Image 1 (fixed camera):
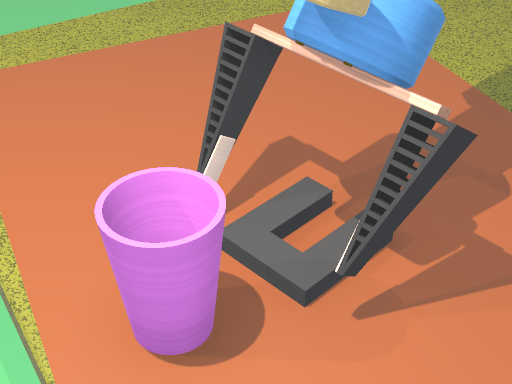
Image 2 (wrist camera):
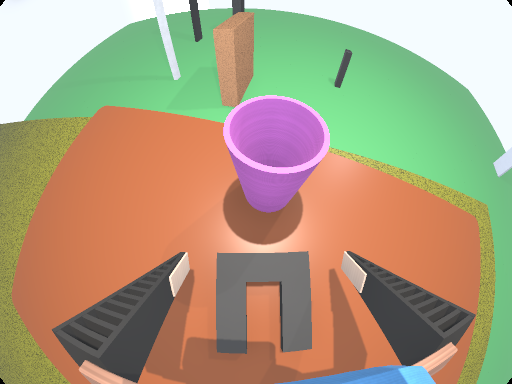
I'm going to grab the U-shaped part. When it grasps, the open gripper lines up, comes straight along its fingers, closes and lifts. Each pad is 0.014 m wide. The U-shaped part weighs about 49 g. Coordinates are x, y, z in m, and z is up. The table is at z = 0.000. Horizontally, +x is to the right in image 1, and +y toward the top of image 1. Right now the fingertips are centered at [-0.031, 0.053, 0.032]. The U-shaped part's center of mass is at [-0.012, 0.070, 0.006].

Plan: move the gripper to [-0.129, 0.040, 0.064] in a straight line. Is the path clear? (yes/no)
no
